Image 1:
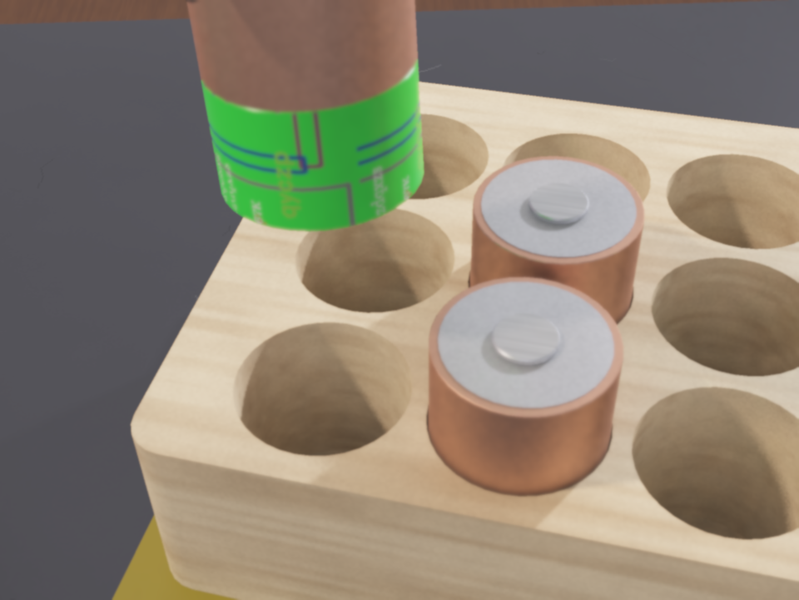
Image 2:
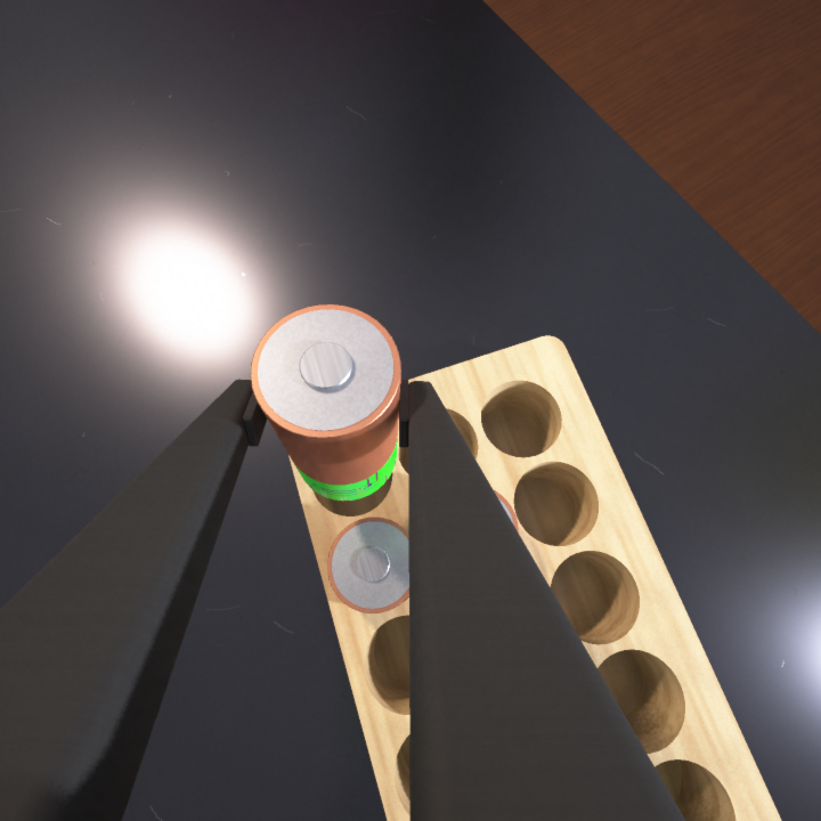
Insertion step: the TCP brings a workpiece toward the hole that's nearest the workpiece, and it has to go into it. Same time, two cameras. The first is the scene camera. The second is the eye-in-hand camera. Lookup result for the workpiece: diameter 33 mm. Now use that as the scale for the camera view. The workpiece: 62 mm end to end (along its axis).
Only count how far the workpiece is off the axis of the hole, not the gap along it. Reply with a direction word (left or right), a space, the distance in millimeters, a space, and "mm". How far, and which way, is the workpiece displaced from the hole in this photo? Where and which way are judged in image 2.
right 4.8 mm
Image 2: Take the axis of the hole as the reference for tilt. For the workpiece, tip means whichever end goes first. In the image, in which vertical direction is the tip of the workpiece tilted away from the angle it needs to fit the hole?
Down
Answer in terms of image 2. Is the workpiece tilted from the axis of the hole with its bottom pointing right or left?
left
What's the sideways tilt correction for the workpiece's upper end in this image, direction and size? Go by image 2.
Left, 4°
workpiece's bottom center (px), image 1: (322, 176)
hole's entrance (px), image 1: (322, 385)
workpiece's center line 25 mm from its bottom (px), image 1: (305, 32)
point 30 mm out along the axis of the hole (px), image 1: (311, 266)
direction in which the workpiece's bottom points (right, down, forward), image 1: [0.06, 0.79, 0.61]
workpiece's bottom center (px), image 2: (346, 451)
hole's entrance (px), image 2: (351, 474)
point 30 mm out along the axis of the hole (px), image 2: (339, 460)
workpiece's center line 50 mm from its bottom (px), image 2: (331, 387)
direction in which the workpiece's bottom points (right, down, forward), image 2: [-0.04, 0.37, 0.93]
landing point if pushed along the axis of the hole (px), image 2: (363, 475)
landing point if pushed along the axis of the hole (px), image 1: (338, 369)
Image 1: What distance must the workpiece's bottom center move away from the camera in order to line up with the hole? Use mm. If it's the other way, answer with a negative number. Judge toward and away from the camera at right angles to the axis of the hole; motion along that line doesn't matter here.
-3.6
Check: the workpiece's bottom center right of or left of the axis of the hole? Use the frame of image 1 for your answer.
right
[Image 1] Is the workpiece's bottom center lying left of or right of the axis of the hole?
right
